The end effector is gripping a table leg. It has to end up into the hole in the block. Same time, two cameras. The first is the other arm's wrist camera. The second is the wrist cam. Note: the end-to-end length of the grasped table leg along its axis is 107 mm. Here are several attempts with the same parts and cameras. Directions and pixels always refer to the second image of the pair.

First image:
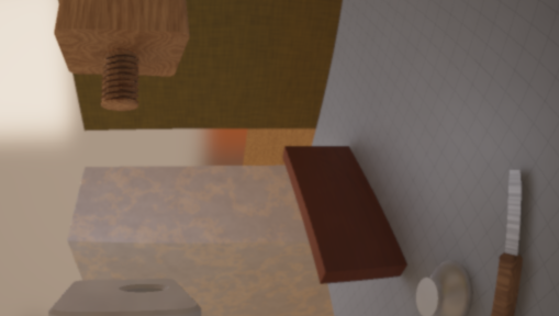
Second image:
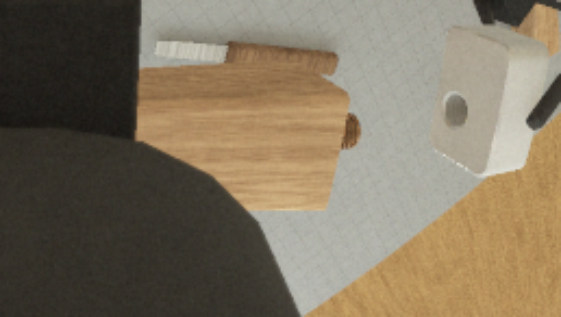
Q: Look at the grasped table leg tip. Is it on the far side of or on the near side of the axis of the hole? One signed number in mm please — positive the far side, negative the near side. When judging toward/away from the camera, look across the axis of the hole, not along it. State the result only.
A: -4.4

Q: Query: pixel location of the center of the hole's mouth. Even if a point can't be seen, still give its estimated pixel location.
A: [454, 110]

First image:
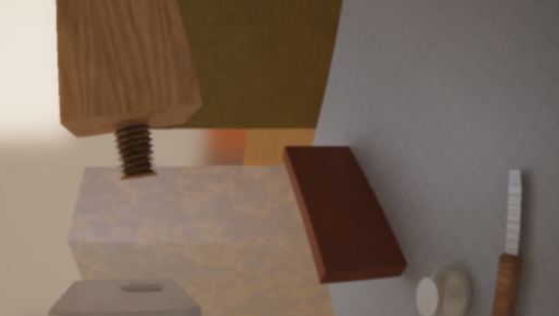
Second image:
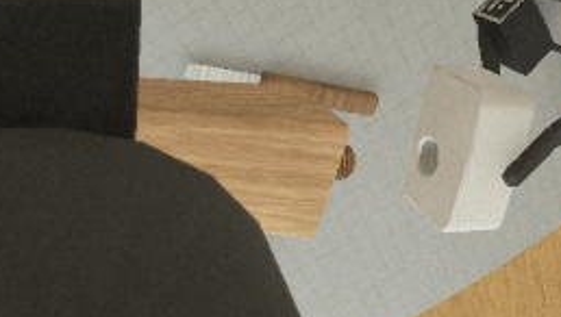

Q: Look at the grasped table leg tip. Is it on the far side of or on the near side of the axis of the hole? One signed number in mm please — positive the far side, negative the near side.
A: 0.2

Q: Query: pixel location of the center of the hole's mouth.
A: [426, 157]

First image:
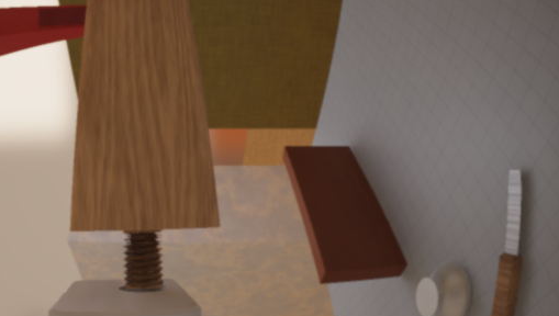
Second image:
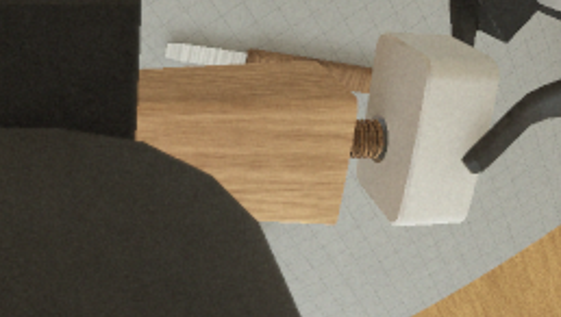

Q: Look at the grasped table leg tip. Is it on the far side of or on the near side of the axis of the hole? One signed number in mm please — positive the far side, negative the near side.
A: 0.0

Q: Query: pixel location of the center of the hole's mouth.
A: [377, 138]

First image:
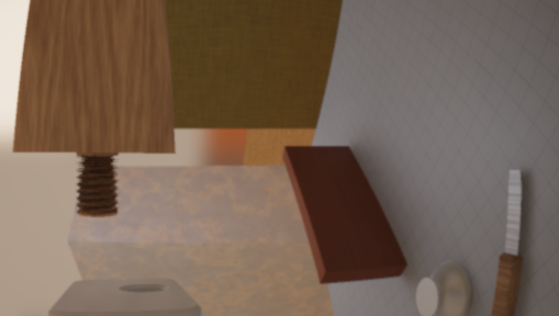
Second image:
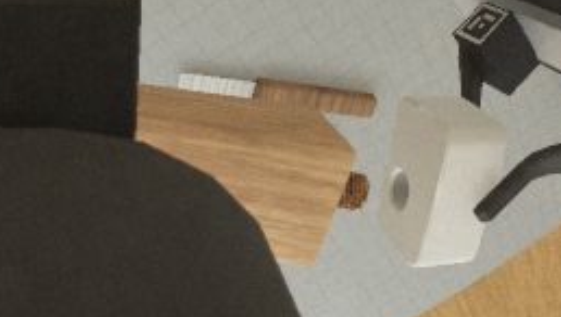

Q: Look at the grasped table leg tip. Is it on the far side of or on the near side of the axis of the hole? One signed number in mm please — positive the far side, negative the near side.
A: -12.0

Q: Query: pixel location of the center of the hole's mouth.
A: [398, 189]

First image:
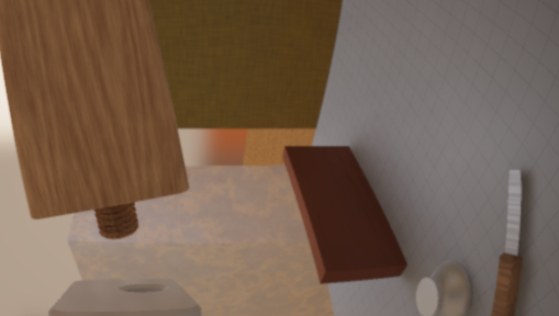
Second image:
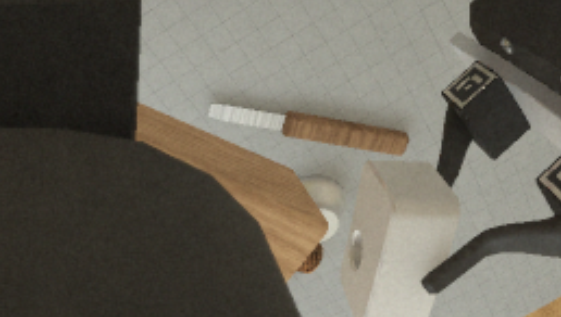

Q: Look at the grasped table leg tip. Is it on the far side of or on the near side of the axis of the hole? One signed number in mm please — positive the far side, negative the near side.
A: -5.2

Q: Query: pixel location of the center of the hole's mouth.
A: [355, 250]

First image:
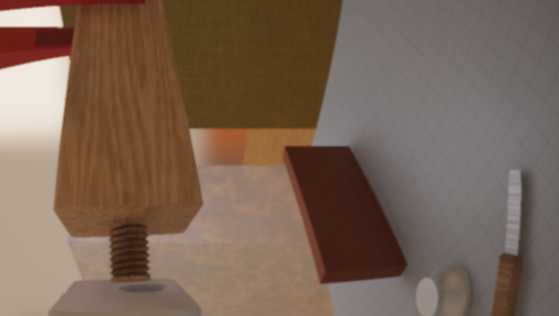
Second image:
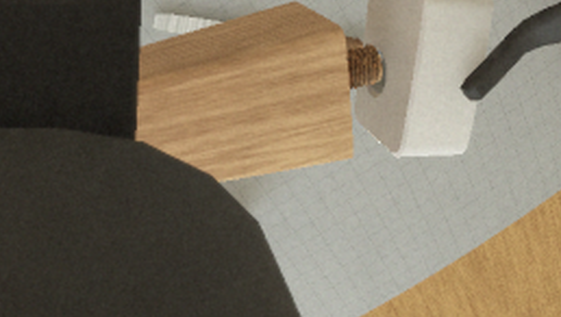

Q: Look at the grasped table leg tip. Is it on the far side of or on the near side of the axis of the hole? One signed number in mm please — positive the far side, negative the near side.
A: -4.1

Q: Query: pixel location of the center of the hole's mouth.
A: [375, 73]
